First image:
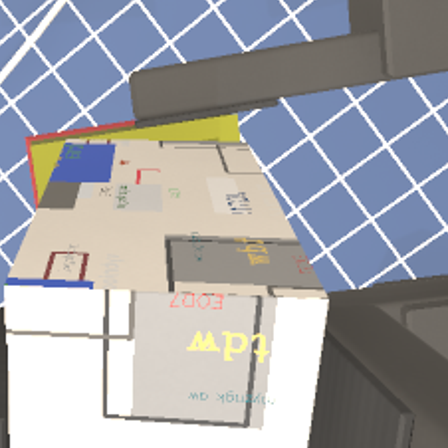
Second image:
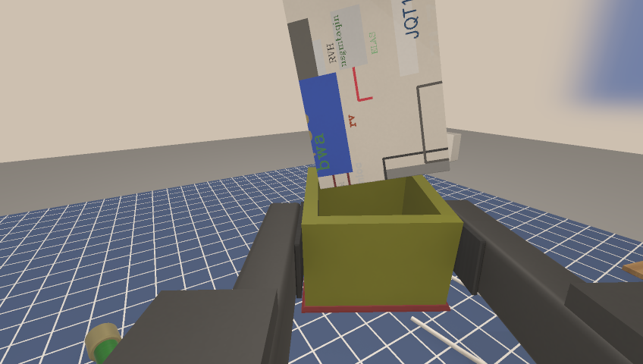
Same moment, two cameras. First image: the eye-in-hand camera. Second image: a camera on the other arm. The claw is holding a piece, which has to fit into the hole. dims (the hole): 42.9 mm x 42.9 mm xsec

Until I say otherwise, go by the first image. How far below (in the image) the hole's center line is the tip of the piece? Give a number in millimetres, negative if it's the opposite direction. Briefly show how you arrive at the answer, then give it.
Leading end at (151, 223), hole at (146, 231)
Gap along the axis ≈ 9.8 mm
Pushed straight in, it lands at (145, 218)
Its miss has a component of 13.4 px up in the image
Scale that way ≈ 3.78 px/mm
Offset = 13.4 / 3.78 = 3.5 mm
=> -3.5

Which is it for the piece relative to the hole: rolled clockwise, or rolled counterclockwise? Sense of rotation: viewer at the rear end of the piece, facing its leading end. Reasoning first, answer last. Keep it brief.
Across its leading end, its midline runs from (66, 221) to (238, 226)
Matched to the hole, that would run from (67, 232) to (238, 214)
So it's rolled about 8° clockwise
=> Clockwise

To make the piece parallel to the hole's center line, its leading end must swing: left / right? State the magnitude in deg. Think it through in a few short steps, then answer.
Leading end at (151, 223)
50 mm back along its center line: (152, 313)
If it were straight, that would be at (195, 262)
The difference has a component of 38.7 px left
At about 5.41 px/mm, that's 38.7 / 5.41 = 7.2 mm
Its rear end leans asin(7.2 / 50) = 8° that way, so its leading end points right
=> Left, 8°

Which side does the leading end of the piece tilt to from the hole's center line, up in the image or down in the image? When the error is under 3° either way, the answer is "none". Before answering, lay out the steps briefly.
Leading end at (151, 223)
50 mm back along its center line: (152, 313)
If it were straight, that would be at (195, 262)
The difference has a component of 53.0 px down in the image
At about 5.28 px/mm, that's 53.0 / 5.28 = 10.0 mm
Its rear end leans asin(10.0 / 50) = 12° that way, so its leading end points up in the image
=> Up
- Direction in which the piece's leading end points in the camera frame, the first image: [0.14, -0.37, 0.92]
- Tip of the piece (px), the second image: (380, 166)
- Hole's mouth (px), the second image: (369, 189)
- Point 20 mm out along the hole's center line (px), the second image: (372, 142)
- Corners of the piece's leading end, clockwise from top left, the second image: (334, 164), (425, 150), (450, 170), (320, 189)
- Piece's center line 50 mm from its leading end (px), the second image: (360, 33)
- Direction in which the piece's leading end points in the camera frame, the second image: [0.19, 0.95, 0.23]
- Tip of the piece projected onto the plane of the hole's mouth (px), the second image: (378, 189)
